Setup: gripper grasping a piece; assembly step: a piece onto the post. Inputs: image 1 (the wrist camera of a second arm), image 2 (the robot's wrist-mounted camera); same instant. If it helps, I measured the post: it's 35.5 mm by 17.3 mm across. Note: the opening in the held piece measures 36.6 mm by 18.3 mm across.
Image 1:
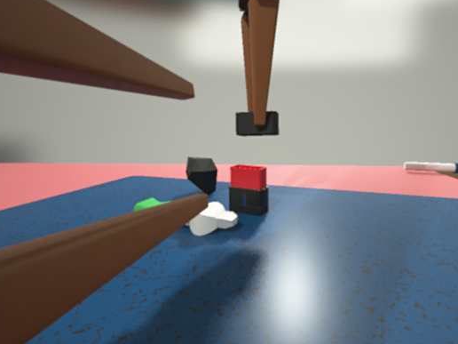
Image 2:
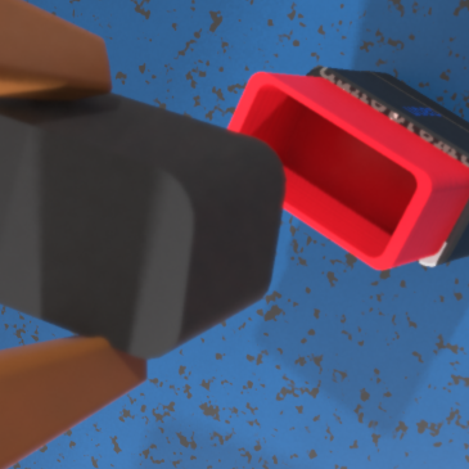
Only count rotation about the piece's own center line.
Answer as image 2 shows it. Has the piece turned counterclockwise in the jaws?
No

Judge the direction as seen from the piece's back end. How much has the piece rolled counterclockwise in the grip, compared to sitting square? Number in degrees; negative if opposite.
-23.1

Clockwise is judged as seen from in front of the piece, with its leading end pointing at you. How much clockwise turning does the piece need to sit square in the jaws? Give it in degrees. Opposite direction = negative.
23.1

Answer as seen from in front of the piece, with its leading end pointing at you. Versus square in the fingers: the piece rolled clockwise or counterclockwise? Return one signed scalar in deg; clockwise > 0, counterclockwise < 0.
-23.1
